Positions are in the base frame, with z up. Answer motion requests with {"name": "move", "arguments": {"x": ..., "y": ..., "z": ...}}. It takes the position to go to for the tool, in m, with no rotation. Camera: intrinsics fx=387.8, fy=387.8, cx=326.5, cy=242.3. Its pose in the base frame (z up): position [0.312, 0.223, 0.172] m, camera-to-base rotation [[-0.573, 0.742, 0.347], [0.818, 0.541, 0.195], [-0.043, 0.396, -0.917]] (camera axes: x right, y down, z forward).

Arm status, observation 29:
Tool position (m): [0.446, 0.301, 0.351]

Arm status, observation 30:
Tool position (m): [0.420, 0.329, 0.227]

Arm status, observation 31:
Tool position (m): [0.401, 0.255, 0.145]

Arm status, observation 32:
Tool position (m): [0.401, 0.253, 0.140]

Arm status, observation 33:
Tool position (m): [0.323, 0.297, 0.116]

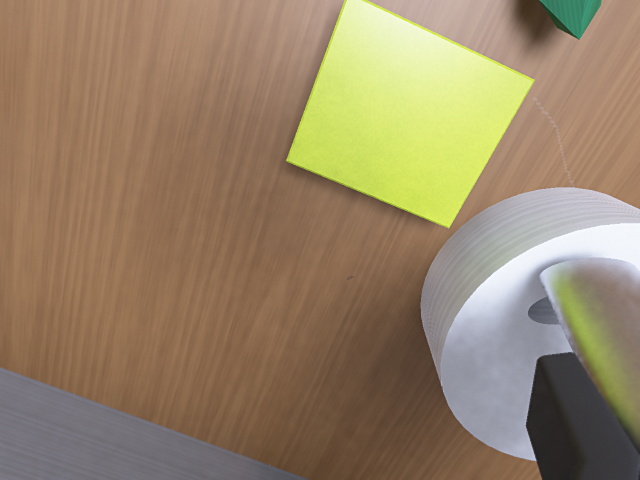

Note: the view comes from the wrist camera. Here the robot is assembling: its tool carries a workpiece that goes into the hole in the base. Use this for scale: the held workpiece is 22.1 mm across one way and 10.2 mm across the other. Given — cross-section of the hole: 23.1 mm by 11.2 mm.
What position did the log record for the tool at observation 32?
[0.401, 0.253, 0.140]
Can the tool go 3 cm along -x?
{"name": "move", "arguments": {"x": 0.293, "y": 0.297, "z": 0.116}}
